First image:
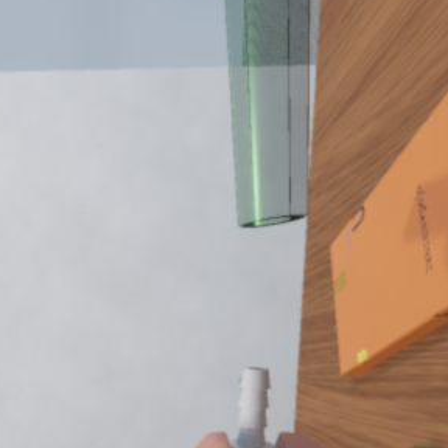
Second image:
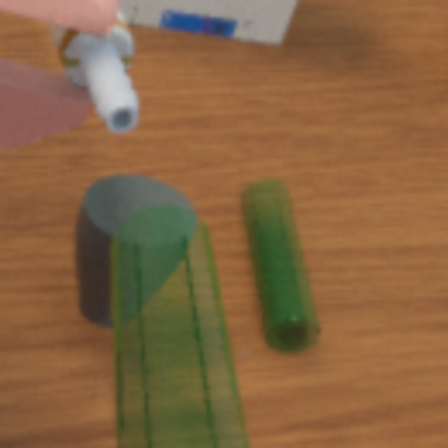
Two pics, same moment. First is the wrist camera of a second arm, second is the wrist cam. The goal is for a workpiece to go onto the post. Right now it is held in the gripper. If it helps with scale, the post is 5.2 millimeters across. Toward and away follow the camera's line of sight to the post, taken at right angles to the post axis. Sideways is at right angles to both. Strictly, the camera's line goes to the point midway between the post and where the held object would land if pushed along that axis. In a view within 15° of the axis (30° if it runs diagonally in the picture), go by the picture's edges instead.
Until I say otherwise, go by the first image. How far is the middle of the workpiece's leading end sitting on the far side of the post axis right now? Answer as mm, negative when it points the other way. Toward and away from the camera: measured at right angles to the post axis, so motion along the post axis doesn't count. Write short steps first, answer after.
The first image: leading end at (272, 221), post at (256, 368)
The second image: leading end at (160, 247), post at (122, 119)
Let g be the gap along the axis, d the offset away from the first image's camera, and s the offset to the right in the first image
s ≈ 0.7 mm
In the first image it looks 23.9 mm out along the axis: 0.99 g + 0.12 d = 23.9
In the second image it looks -1.1 mm across the axis (right is positive): 0.68 d - 0.73 s = -1.1
Solving: g = 24.2 mm, d = -0.9 mm
=> -0.9

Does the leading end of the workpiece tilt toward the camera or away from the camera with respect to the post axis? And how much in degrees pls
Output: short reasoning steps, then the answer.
If it were straight, the workpiece would be seen about 99° from end-on
It's seen about 83° from end-on
Its rear end leans 99 - 83 = 16° toward the camera, so its leading end points away from the camera
=> Away, 16°
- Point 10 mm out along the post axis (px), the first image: (260, 310)
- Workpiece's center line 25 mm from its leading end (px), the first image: (267, 29)
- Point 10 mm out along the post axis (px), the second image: (140, 167)
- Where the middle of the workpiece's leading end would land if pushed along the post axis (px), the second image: (113, 122)
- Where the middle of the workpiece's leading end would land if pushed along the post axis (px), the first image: (260, 369)
